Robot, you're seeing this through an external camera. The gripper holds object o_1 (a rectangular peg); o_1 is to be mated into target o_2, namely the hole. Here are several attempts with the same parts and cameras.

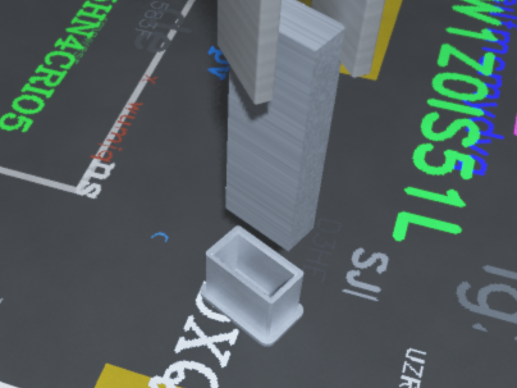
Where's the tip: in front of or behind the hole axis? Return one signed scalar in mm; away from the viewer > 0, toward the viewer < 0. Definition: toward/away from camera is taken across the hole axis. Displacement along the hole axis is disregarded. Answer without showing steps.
-2.6
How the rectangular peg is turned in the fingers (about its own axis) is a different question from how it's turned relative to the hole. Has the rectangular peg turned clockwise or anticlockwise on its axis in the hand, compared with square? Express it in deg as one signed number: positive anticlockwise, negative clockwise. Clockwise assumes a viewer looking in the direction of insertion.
26
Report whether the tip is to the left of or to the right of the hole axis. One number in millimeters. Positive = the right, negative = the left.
3.4
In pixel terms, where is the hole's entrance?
(254, 263)
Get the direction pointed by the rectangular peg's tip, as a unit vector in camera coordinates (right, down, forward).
[0.02, 0.62, 0.79]

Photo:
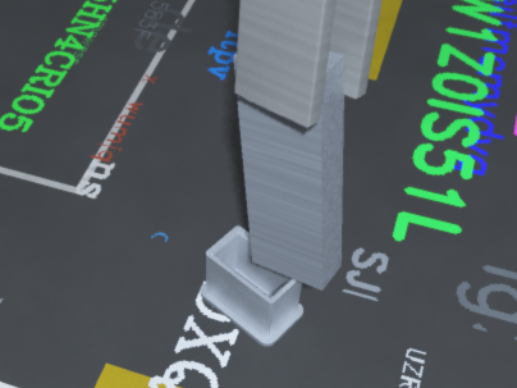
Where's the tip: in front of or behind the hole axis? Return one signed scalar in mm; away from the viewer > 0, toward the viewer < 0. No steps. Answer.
-9.2
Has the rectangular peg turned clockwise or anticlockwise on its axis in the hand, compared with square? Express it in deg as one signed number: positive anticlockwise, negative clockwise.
8
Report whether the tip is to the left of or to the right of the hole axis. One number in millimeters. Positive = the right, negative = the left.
13.2
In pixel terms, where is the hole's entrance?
(254, 263)
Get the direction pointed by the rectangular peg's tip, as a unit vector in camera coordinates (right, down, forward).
[0.12, 0.73, 0.68]
